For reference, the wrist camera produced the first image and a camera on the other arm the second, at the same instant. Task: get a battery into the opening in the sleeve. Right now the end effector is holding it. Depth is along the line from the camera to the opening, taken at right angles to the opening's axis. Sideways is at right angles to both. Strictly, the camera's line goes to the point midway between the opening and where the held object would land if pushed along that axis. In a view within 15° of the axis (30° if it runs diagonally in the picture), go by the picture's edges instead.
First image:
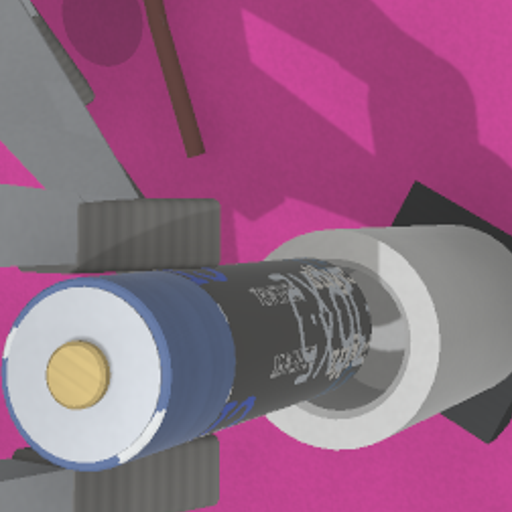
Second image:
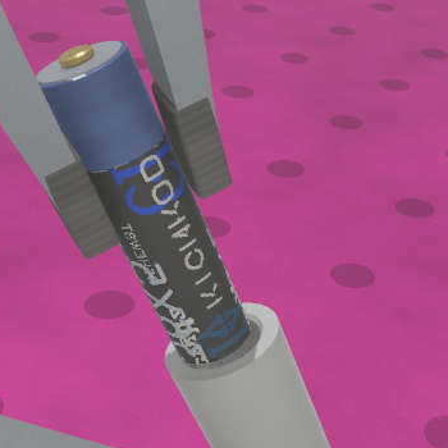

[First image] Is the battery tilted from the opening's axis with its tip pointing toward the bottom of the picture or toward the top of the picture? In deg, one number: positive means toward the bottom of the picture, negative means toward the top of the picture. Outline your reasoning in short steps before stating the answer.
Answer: Tip at (307, 326)
50 mm back along its center line: (82, 374)
If it were straight, that would be at (82, 374)
The difference has a component of 0.0 px toward the bottom of the picture
At about 13.64 px/mm, that's 0.0 / 13.64 = 0.0 mm
Its back end leans asin(0.0 / 50) = 0° that way
Answer: 0

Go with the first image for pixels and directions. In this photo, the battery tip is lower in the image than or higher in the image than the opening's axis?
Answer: higher

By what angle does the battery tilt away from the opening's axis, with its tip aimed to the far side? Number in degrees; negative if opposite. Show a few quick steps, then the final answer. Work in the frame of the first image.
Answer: If it were straight, the battery would be seen about 20° from end-on
It's seen about 20° from end-on
Its back end leans 20 - 20 = 0°
Answer: 0

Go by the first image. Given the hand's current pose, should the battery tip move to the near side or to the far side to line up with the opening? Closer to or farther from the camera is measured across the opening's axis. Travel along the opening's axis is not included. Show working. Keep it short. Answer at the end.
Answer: The first image: tip at (307, 326), opening at (334, 338)
The second image: tip at (215, 339), opening at (221, 340)
Let g be the gap along the axis, d the offset away from the first image's camera, and s the offset downward in the first image
s ≈ -1.9 mm
In the first image it looks 2.4 mm out along the axis: 0.33 g + 0.94 d + 0.02 s = 2.4
In the second image it looks 0.5 mm out along the axis: 0.85 g - 0.49 d + 0.2 s = 0.5
Solving: g = 2.1 mm, d = 1.9 mm
Answer: near side
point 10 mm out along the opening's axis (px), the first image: (302, 346)
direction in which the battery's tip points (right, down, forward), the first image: [0.35, 0.12, 0.93]
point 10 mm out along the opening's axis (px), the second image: (200, 296)
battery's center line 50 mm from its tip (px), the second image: (78, 61)
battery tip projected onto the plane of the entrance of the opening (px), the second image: (219, 348)
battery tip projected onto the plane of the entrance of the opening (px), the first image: (314, 324)
